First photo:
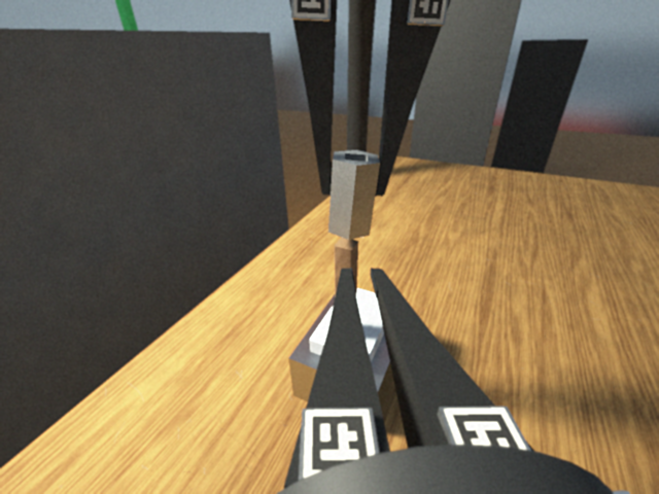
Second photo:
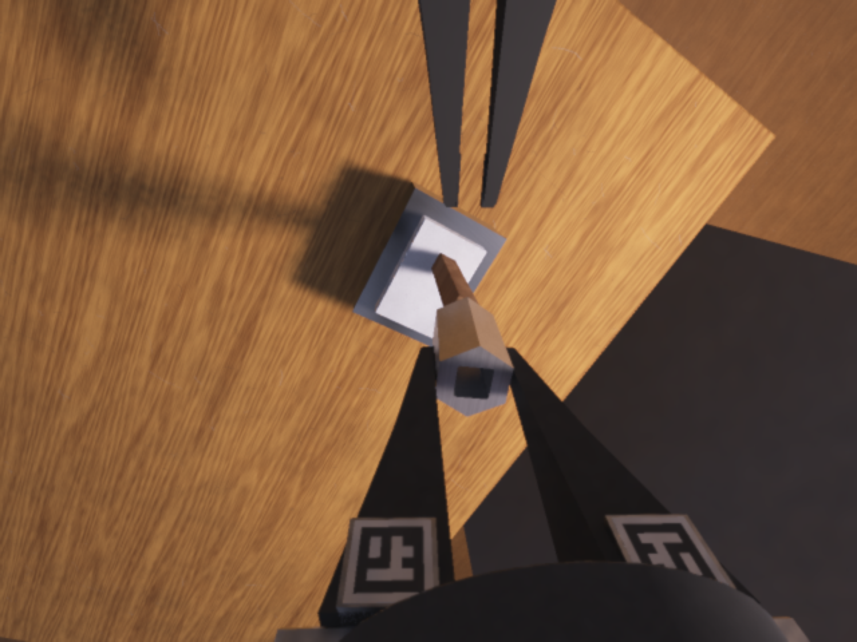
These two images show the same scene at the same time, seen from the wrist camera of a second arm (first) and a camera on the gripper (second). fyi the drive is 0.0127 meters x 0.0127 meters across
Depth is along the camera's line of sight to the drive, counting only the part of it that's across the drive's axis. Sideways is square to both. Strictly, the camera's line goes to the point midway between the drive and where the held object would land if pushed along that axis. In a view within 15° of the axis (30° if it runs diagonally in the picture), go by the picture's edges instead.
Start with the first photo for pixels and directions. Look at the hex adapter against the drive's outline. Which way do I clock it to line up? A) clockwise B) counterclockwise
A

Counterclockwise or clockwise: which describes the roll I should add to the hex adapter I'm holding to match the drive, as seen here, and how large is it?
Clockwise, 23°.

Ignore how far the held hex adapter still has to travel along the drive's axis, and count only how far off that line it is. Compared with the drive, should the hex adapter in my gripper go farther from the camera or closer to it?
It should go closer to the camera.

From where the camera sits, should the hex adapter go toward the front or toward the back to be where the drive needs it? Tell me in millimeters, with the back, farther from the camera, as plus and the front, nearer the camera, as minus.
-3.4 mm

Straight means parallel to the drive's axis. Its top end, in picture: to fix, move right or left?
left
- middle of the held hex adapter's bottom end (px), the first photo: x=348, y=228
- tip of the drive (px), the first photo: x=346, y=243
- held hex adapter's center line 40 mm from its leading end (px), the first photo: x=355, y=168
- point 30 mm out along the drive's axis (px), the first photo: x=346, y=201
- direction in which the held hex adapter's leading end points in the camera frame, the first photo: [-0.06, 0.85, 0.53]
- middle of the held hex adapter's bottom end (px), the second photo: x=462, y=326
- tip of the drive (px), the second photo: x=463, y=312
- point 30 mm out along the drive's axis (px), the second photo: x=475, y=341
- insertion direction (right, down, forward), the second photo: [-0.09, -0.42, 0.91]
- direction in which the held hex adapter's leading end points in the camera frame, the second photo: [-0.01, -0.42, 0.91]
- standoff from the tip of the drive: 9.2 mm
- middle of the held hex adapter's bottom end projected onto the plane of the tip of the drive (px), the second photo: x=459, y=318
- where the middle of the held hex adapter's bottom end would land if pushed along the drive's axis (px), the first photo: x=348, y=240
